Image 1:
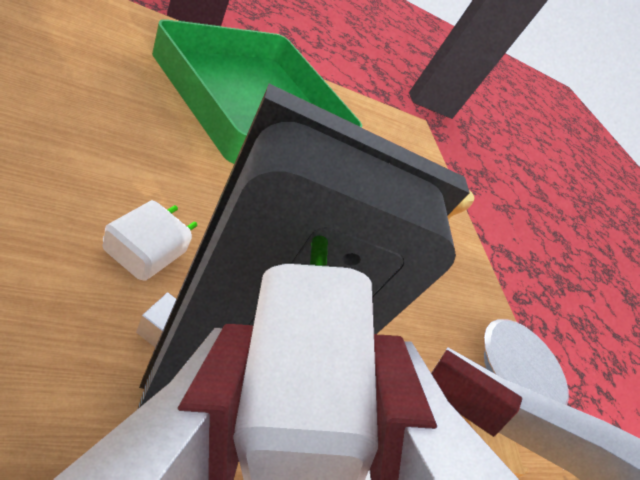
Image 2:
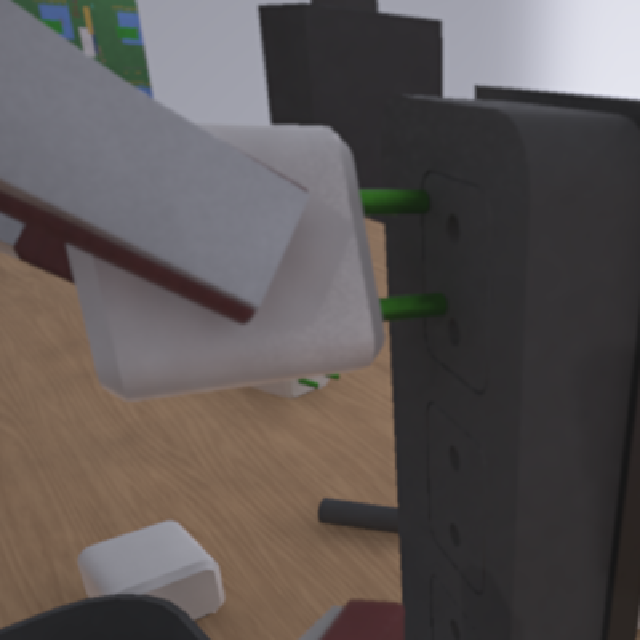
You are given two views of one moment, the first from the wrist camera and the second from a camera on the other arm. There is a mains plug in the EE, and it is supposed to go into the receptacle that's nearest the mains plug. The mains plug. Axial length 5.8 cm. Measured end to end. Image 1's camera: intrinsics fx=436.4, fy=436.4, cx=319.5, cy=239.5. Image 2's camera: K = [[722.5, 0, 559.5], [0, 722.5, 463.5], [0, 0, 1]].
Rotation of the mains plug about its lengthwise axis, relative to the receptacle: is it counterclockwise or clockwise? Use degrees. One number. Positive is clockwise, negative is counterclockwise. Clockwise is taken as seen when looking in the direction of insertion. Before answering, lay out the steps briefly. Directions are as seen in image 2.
Across its tip, its midline runs from (425, 190) to (446, 314)
Matched to the receptacle, that would run from (434, 188) to (436, 313)
So it's rolled about 23° counterclockwise
Answer: -23
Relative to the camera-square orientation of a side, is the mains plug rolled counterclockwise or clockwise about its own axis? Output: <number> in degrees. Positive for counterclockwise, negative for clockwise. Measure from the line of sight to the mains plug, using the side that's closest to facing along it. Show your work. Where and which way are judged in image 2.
Across its tip, its midline runs from (425, 190) to (446, 314)
Square to the camera, that would run from (429, 188) to (442, 315)
So it's rolled about 10° counterclockwise
Answer: 10
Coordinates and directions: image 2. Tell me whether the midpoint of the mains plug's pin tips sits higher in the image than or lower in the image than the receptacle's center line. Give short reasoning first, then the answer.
Tip at (435, 253), receptacle at (453, 282)
Gap along the axis ≈ 0.1 mm
Pushed straight in, it lands at (436, 253)
Its miss has a component of 30.9 px toward the top of the picture
Scale that way ≈ 5.57 px/mm
Offset = 30.9 / 5.57 = 5.5 mm
Answer: higher
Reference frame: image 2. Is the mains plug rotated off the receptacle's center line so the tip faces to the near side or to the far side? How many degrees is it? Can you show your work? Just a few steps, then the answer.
If it were straight, the mains plug would be seen about 68° from end-on
It's seen about 68° from end-on
Its back end leans 68 - 68 = 0°
Answer: 0°
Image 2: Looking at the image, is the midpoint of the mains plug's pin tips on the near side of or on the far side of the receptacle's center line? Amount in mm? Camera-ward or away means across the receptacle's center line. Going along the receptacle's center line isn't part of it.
far side, 6.6 mm
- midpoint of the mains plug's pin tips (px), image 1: (318, 262)
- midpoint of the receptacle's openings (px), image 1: (336, 277)
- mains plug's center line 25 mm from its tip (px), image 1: (313, 337)
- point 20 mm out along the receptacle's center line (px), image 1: (334, 335)
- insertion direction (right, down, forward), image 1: [0.05, -0.71, 0.70]
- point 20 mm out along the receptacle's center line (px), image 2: (345, 291)
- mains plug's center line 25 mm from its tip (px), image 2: (300, 261)
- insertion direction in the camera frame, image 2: [0.85, -0.20, 0.49]
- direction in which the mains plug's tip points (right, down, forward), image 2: [0.85, -0.20, 0.49]
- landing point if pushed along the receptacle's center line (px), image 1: (318, 262)
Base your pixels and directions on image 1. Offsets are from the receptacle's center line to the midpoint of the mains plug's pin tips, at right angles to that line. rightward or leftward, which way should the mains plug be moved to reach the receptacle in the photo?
rightward
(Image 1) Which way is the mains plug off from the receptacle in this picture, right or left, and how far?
Left, 5.4 mm
